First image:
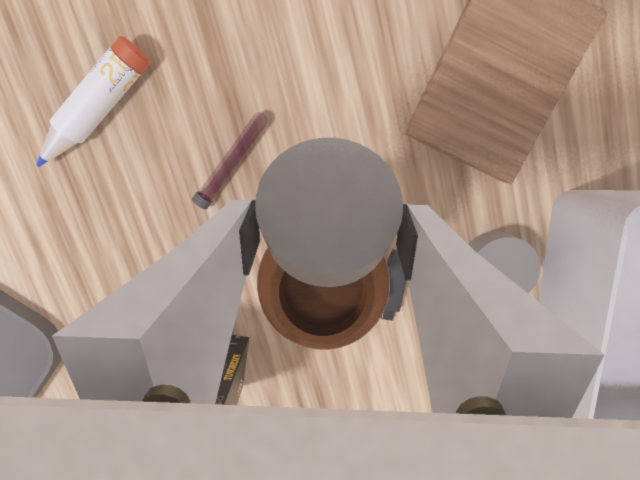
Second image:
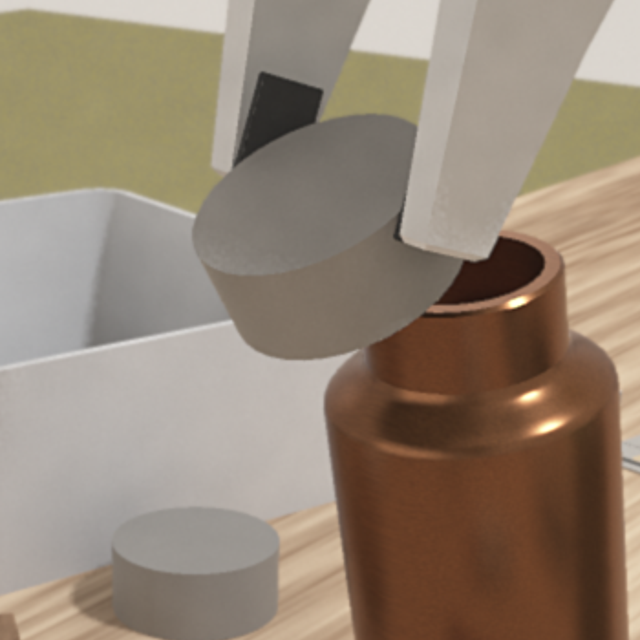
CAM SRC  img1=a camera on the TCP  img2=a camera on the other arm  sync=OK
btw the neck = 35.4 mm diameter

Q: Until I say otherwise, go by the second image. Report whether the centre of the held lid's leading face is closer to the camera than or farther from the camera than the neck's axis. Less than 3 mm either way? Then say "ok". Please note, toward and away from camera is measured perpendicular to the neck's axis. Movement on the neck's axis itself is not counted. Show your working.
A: Leading end at (349, 277), neck at (458, 268)
Gap along the axis ≈ 6.4 mm
Pushed straight on, it lands at (353, 313)
Its miss has a component of 32.7 px closer to the camera
Scale that way ≈ 2.48 px/mm
Offset = 32.7 / 2.48 = 13.2 mm
=> closer
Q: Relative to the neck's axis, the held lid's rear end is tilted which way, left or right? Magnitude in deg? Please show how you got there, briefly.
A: Leading end at (349, 277)
10 mm back along its center line: (326, 229)
If it were straight, that would be at (342, 220)
The difference has a component of 16.0 px left
At about 6.33 px/mm, that's 16.0 / 6.33 = 2.5 mm
Its rear end leans asin(2.5 / 10) = 14° that way, so its leading end points right
=> left, 14 degrees
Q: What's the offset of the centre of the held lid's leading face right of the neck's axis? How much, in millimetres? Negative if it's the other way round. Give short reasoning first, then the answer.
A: Leading end at (349, 277), neck at (458, 268)
Gap along the axis ≈ 6.4 mm
Pushed straight on, it lands at (353, 313)
Its miss has a component of 109.6 px left
Scale that way ≈ 6.05 px/mm
Offset = 109.6 / 6.05 = 18.1 mm
=> -18.1
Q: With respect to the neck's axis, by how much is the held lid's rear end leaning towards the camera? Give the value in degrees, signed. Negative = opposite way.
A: 11
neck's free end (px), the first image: (322, 292)
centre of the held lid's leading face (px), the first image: (327, 223)
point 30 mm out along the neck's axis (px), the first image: (321, 310)
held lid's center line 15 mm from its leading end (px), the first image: (328, 205)
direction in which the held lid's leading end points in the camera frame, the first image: [0.00, 0.30, 0.95]
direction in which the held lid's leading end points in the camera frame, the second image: [0.38, 0.69, 0.62]
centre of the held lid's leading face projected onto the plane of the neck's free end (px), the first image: (327, 224)
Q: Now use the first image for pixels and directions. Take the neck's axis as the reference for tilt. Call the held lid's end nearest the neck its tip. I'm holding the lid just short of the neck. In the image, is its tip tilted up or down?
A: Down
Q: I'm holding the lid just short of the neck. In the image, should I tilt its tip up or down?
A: Up
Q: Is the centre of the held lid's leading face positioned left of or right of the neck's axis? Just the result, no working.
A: right
